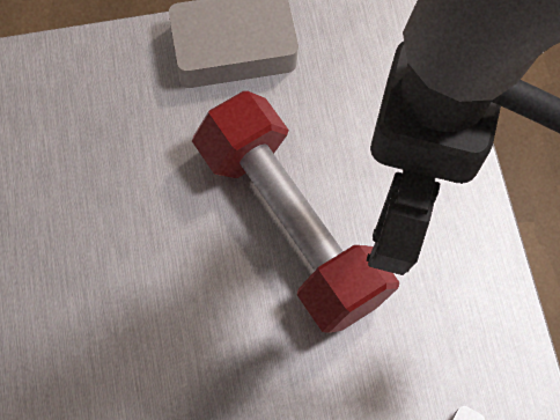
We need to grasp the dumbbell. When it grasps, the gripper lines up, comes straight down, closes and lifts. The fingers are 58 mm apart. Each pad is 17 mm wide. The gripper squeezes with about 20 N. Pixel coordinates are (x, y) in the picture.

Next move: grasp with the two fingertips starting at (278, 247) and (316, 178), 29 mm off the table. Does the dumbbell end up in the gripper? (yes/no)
no
